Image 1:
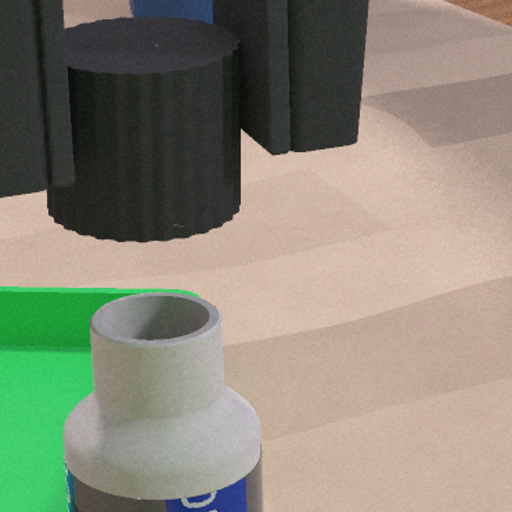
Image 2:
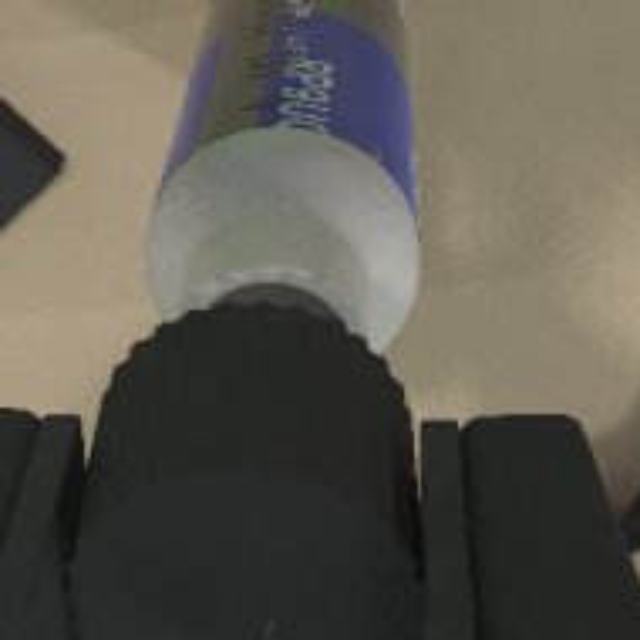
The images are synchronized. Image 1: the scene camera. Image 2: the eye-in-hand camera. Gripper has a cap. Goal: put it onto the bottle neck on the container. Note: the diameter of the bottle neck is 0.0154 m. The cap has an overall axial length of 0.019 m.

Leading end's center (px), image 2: x=255, y=434
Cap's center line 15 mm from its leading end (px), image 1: x=140, y=80
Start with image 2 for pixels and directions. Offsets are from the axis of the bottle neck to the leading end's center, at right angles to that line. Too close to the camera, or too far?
Too close.
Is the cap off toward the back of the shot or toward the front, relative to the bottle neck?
Toward the front
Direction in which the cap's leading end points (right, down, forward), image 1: [0.05, 0.92, 0.38]
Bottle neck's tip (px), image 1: x=155, y=317
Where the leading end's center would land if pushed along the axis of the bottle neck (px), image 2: x=266, y=338
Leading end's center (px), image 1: x=143, y=205
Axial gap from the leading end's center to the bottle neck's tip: 13.6 mm
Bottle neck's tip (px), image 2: x=271, y=353
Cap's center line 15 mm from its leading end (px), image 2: x=246, y=567
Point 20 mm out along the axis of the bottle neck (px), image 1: x=147, y=155
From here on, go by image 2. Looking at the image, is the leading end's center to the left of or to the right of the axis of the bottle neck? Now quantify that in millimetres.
Left, 0.5 mm
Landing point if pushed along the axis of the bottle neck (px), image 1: x=149, y=313
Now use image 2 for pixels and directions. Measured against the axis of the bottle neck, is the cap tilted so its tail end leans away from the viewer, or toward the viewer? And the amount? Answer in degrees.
Away, 1.3°
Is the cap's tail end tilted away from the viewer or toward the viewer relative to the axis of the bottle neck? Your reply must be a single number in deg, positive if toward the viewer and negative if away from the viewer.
-1.3
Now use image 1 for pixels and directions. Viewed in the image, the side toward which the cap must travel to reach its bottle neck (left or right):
Right
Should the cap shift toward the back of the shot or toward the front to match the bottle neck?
Toward the front
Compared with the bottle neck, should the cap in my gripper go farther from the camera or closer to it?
It should go closer to the camera.
